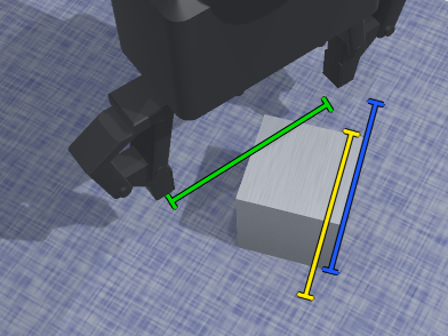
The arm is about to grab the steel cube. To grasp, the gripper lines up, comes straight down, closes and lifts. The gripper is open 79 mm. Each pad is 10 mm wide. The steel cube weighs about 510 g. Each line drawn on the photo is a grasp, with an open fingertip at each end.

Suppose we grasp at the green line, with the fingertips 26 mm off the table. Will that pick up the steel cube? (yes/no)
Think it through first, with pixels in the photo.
Open fingertips: (171, 201) and (327, 104)
Way in: clear.
The fingers overlap it by 14 mm from their tips.
They meet a corner or a slope.
That's too steep for friction to hold.
Answer: no
